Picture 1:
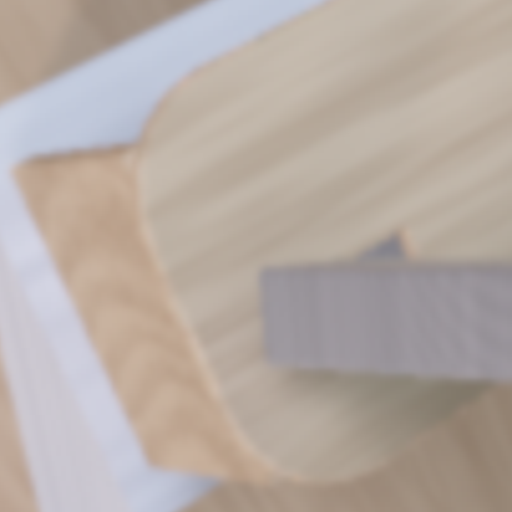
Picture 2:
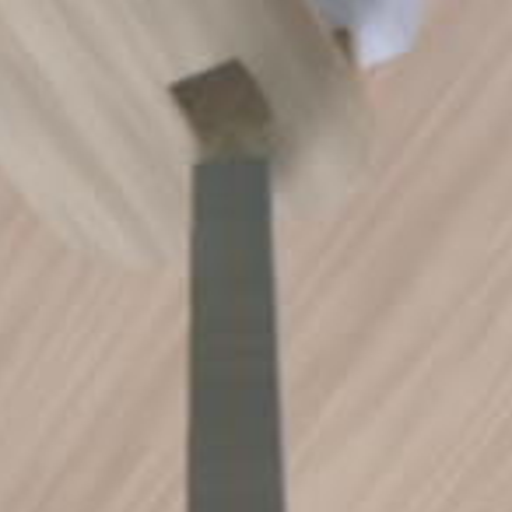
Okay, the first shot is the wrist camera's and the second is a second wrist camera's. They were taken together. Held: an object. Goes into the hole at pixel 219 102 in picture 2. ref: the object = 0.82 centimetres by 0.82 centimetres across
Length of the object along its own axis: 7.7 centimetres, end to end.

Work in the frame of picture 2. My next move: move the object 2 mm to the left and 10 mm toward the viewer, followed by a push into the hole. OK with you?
No. Roll the object 22 degrees anticlockwise, as seen from its rear end. Then make that move, and push it straight in.
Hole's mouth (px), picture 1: (388,293)
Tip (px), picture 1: (303,312)
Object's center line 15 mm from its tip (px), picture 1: (405,315)
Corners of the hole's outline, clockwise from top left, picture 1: (332,271), (406,227), (442,314), (370,360)
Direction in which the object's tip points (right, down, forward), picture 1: [-0.59, -0.06, 0.80]
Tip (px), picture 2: (233,190)
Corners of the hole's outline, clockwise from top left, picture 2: (162,88), (238,57), (276,117), (201,146)
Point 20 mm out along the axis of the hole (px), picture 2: (218,240)
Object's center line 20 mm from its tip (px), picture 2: (236,327)
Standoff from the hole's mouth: 2 mm
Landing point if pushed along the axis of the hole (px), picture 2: (233,176)
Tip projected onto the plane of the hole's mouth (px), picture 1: (290,311)

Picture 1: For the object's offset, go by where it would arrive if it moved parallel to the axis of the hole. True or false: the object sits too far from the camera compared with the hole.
False

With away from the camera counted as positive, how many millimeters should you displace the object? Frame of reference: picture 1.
10 mm
